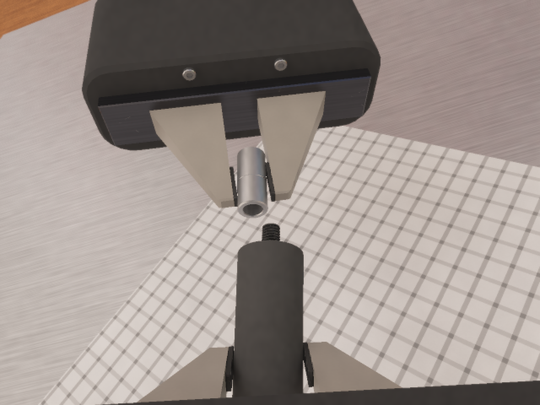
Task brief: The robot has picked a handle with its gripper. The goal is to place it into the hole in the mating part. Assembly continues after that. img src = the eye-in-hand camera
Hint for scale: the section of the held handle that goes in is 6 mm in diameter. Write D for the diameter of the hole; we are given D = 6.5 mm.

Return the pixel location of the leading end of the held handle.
x=271, y=227
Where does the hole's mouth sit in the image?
x=252, y=210
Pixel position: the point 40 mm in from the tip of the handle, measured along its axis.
x=268, y=354
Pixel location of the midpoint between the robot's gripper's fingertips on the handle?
x=268, y=351
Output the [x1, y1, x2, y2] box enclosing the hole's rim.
[242, 204, 262, 215]
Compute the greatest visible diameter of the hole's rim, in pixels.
20 px
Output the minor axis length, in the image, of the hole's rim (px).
11 px
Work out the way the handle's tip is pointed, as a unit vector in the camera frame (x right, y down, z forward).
[0.02, -0.85, 0.53]
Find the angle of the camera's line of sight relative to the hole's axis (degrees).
55 degrees
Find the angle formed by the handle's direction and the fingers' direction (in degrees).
48 degrees
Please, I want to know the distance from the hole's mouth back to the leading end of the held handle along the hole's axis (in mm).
5 mm
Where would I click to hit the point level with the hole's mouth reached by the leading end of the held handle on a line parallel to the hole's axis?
x=270, y=213
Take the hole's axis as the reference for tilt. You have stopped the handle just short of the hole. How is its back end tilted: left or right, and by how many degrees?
Left, 4°
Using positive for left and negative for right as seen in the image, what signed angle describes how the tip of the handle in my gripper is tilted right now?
-4°
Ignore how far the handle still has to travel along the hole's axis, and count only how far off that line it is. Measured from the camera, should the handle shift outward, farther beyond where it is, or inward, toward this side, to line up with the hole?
Inward
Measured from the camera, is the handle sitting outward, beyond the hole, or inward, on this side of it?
Outward
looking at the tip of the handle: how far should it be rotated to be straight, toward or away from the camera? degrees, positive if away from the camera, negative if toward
+4°
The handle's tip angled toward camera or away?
toward
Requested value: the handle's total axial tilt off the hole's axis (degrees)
6 degrees
